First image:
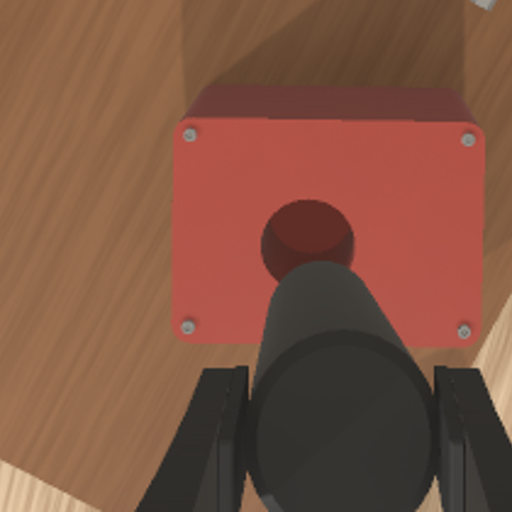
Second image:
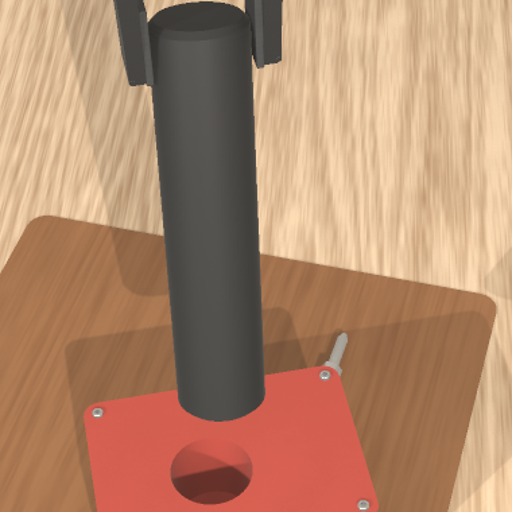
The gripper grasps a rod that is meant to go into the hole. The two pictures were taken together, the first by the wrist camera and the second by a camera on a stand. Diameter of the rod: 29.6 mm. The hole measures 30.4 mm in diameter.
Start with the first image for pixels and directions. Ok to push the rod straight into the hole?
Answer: No. Tilt the rod's rear end 17° further from the camera, pivoting on its tip. Shift the rod 5.4 mm to the left and 3.2 mm nearer to the camera. Then push it straight in.
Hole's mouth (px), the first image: [307, 246]
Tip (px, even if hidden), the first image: [321, 316]
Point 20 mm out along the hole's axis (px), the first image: [305, 270]
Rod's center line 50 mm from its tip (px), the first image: [326, 346]
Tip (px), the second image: [221, 399]
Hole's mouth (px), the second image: [211, 470]
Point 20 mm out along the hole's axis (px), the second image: [208, 437]
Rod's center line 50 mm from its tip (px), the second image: [213, 269]
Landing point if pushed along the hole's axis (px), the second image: [227, 475]
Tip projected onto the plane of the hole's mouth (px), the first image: [324, 257]
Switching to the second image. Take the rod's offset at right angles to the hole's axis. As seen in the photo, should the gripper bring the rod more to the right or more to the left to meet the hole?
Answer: It should bring it more to the left.
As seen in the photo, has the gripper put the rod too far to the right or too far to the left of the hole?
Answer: It has put it too far to the right.
